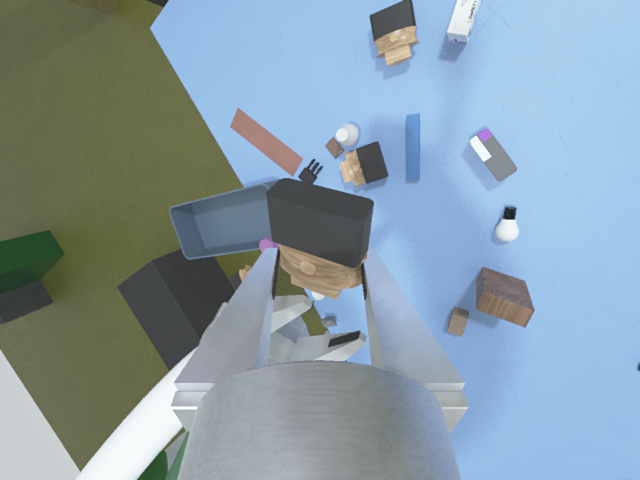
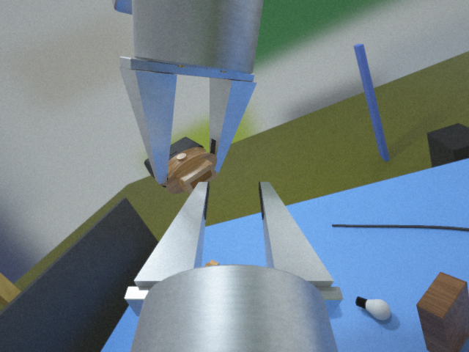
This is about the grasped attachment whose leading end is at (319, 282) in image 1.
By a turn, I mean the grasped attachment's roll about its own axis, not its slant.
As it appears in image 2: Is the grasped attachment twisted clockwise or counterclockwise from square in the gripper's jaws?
Counterclockwise
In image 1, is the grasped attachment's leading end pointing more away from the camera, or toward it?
Away
